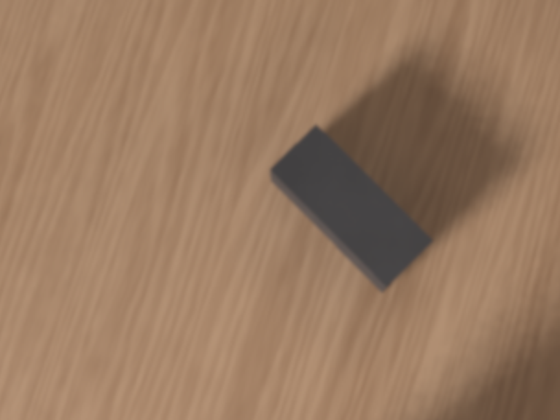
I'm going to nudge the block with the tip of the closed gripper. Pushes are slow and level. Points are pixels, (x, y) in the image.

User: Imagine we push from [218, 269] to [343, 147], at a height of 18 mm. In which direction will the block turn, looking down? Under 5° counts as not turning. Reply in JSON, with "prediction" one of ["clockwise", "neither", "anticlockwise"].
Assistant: {"prediction": "clockwise"}
